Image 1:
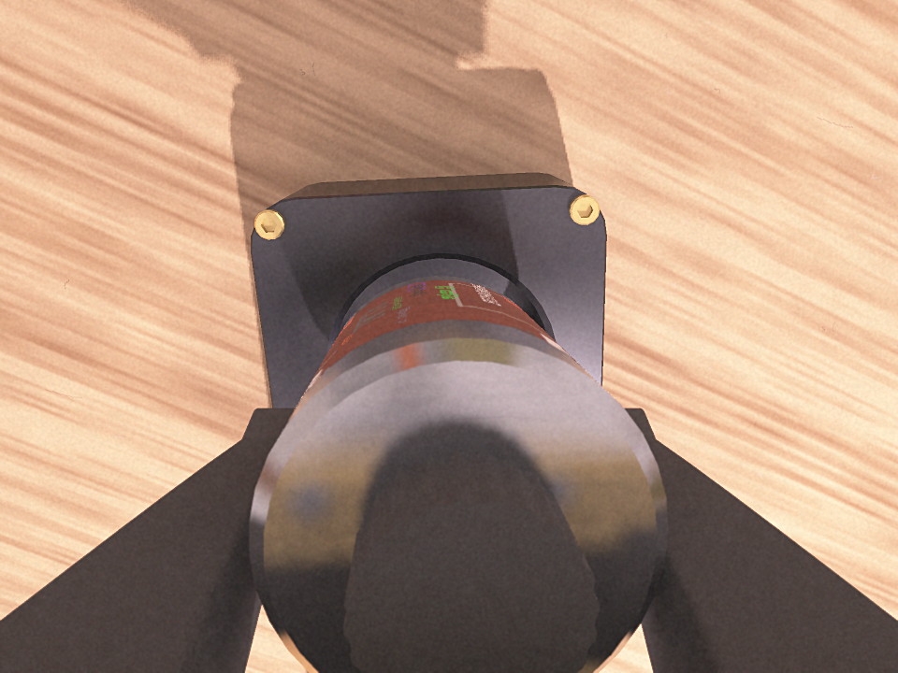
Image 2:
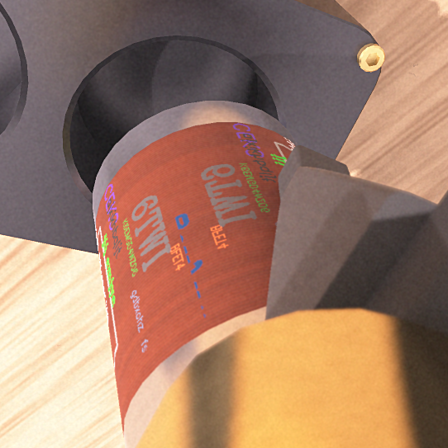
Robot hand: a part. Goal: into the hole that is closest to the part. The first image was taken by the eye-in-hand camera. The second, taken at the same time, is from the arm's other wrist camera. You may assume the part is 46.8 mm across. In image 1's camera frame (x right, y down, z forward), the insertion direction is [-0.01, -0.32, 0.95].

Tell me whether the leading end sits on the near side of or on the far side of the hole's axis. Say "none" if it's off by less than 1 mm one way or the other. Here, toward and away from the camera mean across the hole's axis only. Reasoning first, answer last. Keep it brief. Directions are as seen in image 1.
Image 1: leading end at (439, 387), hole at (442, 366)
Image 2: leading end at (200, 190), hole at (178, 145)
Let g be the gap along the axis, d the offset away from image 1's camera, and s the offset to the right in image 1
s ≈ -0.6 mm
In image 1 it looks 4.2 mm out along the axis: 0.36 g + 0.93 d + 0.01 s = 4.2
In image 2 it looks 10.5 mm out along the axis: 0.48 g - 0.45 d + 0.76 s = 10.5
Solving: g = 19.9 mm, d = -3.2 mm
Answer: Near side

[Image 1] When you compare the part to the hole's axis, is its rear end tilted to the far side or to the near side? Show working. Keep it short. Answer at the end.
Leading end at (439, 387)
50 mm back along its center line: (453, 485)
If it were straight, that would be at (439, 528)
The difference has a component of 41.8 px to the near side
At about 6.38 px/mm, that's 41.8 / 6.38 = 6.6 mm
Its rear end leans asin(6.6 / 50) = 8° that way, so its leading end points to the far side
Answer: Near side
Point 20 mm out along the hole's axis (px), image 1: (442, 401)
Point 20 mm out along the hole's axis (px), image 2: (185, 188)
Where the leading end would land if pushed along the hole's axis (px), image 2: (191, 147)
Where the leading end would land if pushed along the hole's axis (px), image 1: (439, 354)

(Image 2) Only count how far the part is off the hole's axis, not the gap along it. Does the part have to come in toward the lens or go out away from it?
in

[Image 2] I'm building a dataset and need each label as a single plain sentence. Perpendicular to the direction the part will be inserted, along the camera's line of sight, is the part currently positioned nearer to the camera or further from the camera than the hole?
It is positioned further from the camera.
